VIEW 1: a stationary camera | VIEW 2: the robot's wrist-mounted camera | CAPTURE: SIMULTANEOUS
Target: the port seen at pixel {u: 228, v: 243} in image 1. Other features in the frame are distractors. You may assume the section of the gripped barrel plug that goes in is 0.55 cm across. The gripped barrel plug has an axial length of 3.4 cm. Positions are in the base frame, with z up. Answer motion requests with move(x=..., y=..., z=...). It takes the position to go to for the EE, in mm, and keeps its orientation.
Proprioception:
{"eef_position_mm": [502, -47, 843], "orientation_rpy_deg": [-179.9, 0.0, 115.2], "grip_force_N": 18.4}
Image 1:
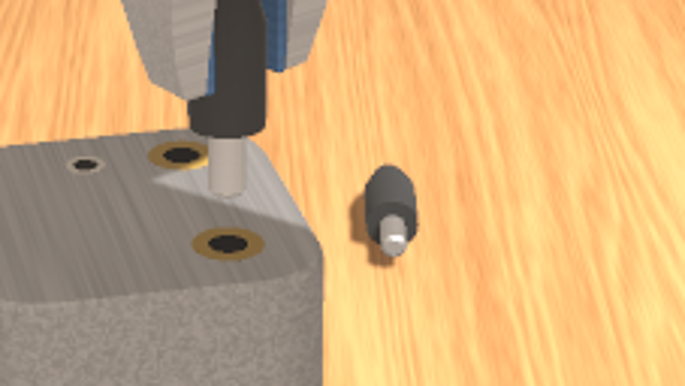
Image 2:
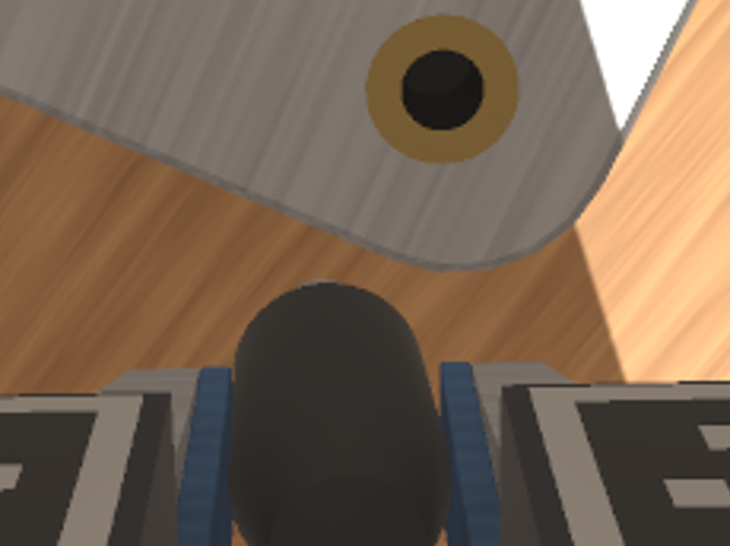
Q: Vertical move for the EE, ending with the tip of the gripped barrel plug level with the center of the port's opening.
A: move(x=502, y=-47, z=827)
